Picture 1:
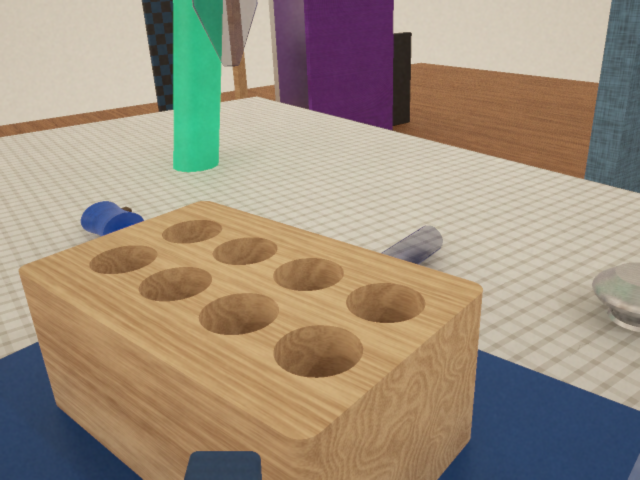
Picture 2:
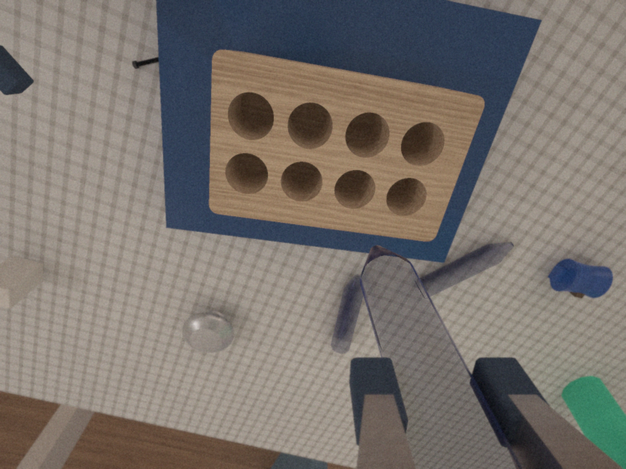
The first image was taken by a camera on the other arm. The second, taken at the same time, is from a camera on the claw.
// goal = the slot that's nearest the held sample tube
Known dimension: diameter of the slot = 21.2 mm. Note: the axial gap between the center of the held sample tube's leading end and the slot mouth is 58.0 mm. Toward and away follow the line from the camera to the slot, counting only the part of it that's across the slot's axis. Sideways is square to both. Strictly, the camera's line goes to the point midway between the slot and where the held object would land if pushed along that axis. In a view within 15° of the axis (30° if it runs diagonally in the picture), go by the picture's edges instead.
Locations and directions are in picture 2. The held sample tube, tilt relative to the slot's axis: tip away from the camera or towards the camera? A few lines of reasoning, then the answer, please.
Tip at (376, 250)
50 mm back along its center line: (422, 364)
If it were straight, that would be at (417, 358)
The difference has a component of 7.8 px away from the camera
At about 2.92 px/mm, that's 7.8 / 2.92 = 2.7 mm
Its rear end leans asin(2.7 / 50) = 3° that way, so its tip points towards the camera
Answer: Towards
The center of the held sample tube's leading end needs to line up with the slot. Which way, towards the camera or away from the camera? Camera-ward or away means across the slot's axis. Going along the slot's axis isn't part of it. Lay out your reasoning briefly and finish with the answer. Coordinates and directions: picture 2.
Picture 2: tip at (376, 250), slot at (354, 189)
Picture 1: tip at (231, 65), slot at (245, 250)
Let g be the gap along the axis, d the offset away from picture 2's camera, and s the offset to the right in picture 2
s ≈ -0.9 mm
In picture 2 it looks 23.5 mm out along the axis: 0.37 g + 0.93 d + 0.01 s = 23.5
In picture 1 it looks 53.4 mm out along the axis: 0.91 g + 0.4 d + 0.13 s = 53.4
Solving: g = 57.8 mm, d = 2.3 mm
Answer: Towards
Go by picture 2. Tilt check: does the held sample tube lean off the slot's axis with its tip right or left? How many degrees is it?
Left, 1 deg
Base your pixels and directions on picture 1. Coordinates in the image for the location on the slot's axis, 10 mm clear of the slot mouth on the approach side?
(242, 222)
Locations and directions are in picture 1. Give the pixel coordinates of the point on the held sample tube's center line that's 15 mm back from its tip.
(225, 10)
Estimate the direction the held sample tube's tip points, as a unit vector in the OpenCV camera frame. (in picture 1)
[0.04, 0.93, 0.36]
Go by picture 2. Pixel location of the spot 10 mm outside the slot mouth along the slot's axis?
(357, 196)
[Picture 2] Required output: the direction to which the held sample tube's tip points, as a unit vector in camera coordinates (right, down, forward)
[-0.06, -0.50, 0.86]
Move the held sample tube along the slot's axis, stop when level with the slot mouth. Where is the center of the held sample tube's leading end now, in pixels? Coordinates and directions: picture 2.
(354, 193)
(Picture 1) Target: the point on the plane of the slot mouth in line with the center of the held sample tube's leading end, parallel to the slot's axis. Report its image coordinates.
(249, 248)
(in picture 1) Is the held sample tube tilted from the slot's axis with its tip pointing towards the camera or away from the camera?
Towards
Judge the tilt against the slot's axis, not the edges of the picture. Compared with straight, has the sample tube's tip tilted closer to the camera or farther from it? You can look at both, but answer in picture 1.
Closer to the camera.
